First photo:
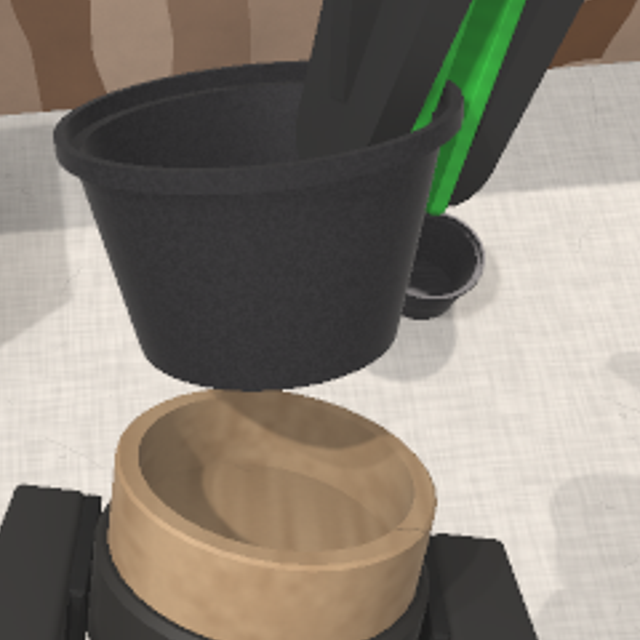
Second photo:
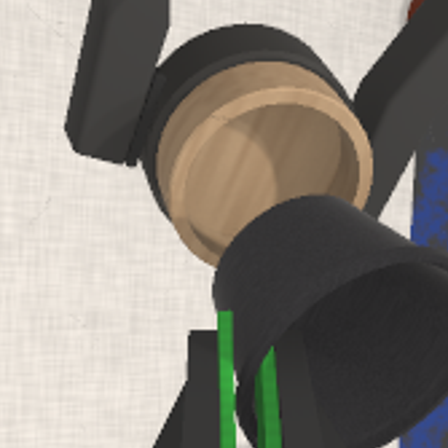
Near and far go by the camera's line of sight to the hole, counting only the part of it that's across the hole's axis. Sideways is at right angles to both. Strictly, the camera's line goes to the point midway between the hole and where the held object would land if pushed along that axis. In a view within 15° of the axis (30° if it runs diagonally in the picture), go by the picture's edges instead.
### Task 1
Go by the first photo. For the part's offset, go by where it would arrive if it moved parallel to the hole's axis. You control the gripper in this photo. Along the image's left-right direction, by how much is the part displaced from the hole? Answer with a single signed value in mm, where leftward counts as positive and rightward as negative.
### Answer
+3.2 mm

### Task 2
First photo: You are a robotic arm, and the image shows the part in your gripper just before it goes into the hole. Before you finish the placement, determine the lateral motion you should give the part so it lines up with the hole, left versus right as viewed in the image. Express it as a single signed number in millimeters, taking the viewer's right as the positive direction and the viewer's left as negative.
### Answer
+3.2 mm

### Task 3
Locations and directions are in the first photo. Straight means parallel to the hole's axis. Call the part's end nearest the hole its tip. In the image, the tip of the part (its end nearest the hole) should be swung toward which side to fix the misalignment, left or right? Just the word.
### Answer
left

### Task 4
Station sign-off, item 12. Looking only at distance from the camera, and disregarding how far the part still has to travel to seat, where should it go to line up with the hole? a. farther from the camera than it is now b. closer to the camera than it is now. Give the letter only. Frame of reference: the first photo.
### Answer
b
